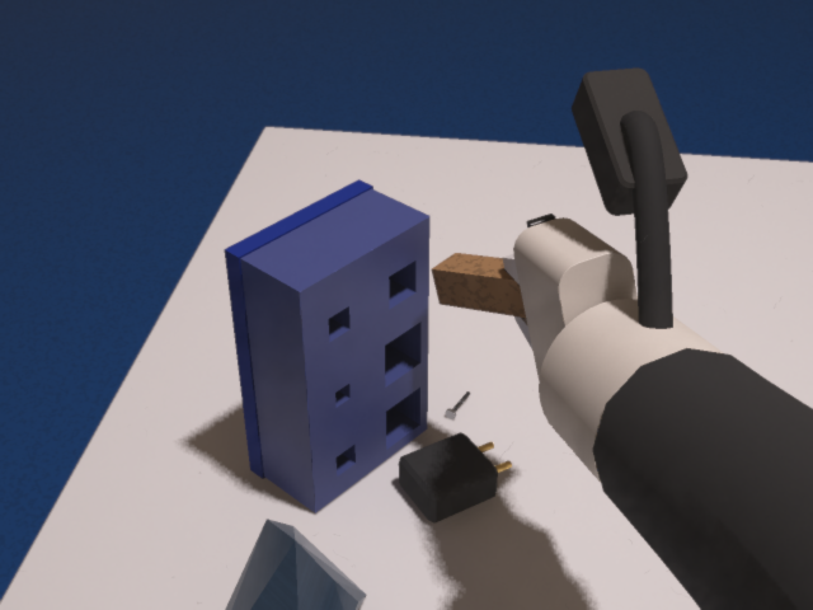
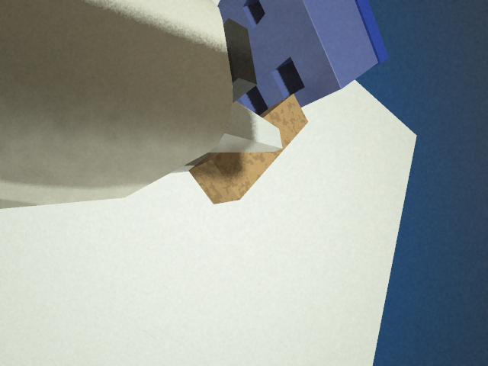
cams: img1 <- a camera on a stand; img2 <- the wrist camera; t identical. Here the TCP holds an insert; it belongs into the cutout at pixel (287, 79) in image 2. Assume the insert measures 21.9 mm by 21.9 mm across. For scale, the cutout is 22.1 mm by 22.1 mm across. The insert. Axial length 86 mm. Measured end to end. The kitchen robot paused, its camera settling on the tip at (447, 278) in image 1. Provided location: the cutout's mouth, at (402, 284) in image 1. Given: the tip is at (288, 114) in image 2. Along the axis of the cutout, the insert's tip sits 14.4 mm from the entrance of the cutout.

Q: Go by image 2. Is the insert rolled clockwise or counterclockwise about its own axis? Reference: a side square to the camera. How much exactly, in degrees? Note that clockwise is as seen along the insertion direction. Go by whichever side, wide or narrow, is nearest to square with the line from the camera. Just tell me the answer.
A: clockwise, 14 degrees

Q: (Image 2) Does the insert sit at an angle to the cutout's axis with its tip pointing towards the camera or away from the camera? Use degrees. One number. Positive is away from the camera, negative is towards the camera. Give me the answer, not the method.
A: 17

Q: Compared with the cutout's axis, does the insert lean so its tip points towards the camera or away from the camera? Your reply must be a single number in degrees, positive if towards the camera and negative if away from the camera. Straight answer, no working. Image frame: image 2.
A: -17
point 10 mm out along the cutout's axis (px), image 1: (416, 291)
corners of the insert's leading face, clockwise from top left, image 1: (431, 269), (455, 252), (463, 287), (439, 304)
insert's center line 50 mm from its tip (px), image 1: (519, 288)
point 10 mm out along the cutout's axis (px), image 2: (278, 84)
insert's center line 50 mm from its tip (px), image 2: (252, 147)
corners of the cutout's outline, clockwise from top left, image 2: (271, 72), (290, 56), (305, 87), (284, 98)
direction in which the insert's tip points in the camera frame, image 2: [0.56, -0.57, 0.61]
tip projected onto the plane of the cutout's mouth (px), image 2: (300, 106)
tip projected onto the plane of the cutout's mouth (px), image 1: (428, 268)

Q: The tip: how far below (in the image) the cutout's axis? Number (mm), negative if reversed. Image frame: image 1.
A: -14.6

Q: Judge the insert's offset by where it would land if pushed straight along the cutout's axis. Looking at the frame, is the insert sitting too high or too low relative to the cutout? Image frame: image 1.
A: Too high
